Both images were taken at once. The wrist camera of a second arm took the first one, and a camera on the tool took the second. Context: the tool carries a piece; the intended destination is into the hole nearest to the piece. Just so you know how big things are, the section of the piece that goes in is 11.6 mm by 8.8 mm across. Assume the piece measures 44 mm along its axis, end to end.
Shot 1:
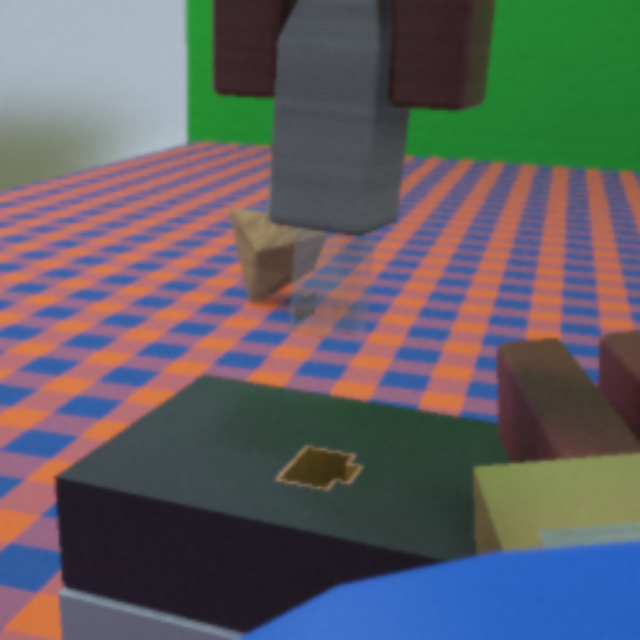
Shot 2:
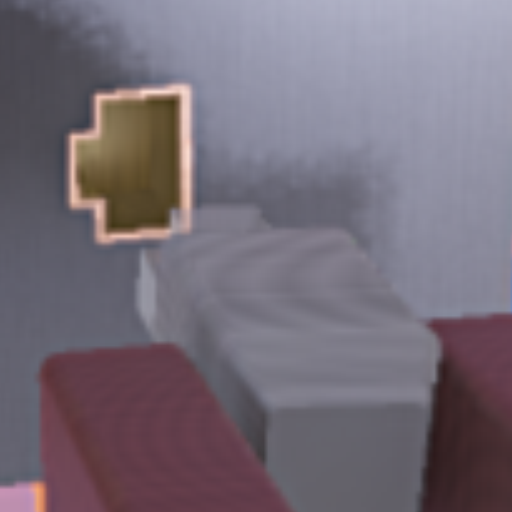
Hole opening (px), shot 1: [316, 467]
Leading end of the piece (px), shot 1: [324, 326]
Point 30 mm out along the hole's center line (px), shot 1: [326, 269]
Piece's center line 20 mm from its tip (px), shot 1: [337, 186]
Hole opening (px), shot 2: [142, 164]
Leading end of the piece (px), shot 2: [207, 275]
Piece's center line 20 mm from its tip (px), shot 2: [259, 360]
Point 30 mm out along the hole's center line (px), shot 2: [217, 253]
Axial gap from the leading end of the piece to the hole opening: 2.0 cm
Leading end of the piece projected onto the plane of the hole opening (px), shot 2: [157, 213]
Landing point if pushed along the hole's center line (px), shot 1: [318, 454]
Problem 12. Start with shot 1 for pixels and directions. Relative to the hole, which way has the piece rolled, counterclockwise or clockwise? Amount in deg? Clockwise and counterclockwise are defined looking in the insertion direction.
Clockwise, 3 degrees
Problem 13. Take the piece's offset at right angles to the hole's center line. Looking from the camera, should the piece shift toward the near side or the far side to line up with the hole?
Near side
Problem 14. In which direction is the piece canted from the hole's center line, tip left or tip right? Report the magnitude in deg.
Left, 2 degrees
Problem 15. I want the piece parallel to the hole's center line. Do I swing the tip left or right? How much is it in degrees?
Right, 2 degrees
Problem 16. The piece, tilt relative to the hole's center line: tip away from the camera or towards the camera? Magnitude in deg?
Towards, 1 degree
